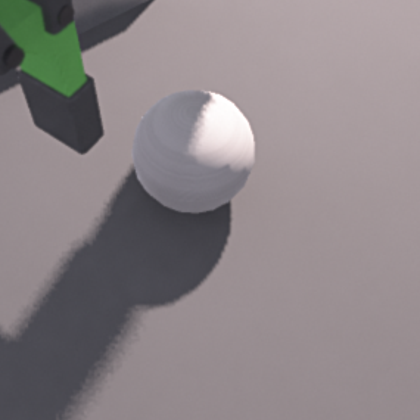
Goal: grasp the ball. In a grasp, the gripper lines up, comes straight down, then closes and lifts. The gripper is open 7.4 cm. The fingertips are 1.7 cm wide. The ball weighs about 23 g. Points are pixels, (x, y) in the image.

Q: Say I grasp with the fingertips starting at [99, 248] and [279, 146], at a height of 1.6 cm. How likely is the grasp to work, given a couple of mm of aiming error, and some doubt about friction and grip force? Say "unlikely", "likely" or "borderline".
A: likely
